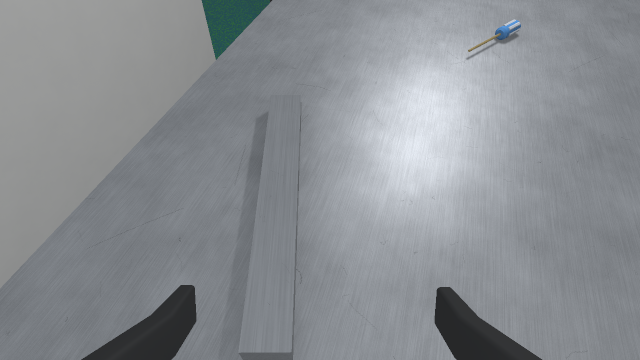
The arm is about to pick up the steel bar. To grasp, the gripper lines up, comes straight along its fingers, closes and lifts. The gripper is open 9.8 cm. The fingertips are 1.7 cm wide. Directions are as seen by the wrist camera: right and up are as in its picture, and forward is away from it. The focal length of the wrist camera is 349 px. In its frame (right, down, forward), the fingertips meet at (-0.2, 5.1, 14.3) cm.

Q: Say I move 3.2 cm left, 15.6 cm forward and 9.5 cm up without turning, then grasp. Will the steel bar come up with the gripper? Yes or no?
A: No
